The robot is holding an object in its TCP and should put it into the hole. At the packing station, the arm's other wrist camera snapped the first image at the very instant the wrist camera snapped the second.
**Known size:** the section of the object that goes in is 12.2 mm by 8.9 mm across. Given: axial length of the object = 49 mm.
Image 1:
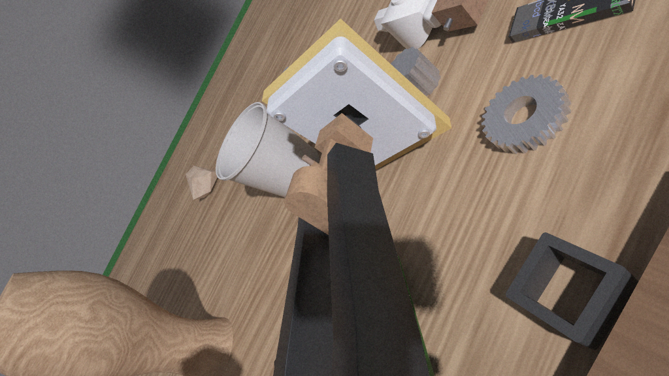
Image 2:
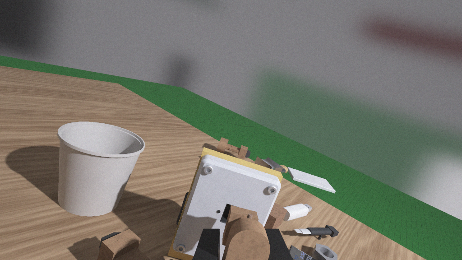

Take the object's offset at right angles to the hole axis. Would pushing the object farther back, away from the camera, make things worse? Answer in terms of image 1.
No
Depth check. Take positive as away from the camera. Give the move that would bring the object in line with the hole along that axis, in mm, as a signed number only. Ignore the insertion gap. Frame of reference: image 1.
+5.8
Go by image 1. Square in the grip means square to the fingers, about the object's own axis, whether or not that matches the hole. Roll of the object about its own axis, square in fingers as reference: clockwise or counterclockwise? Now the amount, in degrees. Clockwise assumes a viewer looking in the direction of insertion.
Clockwise, 15°
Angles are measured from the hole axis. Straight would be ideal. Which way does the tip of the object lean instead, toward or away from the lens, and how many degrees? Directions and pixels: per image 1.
Away from the lens, 5°
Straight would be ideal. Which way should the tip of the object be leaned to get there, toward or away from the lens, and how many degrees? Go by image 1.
Toward the lens, 5°
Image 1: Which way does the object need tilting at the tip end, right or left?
Left
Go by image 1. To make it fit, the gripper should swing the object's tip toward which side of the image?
Left
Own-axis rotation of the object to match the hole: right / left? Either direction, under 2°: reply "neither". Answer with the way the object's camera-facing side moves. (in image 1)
Right
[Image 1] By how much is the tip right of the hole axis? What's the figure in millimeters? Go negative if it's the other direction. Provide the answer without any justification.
-1.1
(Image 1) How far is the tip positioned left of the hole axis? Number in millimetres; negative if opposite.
+1.1
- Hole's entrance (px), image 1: (351, 117)
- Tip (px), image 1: (348, 124)
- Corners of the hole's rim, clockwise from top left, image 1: (334, 115), (348, 104), (367, 118), (353, 128)
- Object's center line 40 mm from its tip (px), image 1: (330, 197)
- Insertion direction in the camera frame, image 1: [0.02, -0.83, 0.55]
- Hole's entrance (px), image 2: (230, 215)
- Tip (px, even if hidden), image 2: (239, 219)
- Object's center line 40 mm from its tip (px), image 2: (242, 257)
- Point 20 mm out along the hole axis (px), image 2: (231, 235)
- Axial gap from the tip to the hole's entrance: 9.8 mm
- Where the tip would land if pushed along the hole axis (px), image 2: (238, 209)
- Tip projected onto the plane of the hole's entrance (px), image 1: (348, 108)
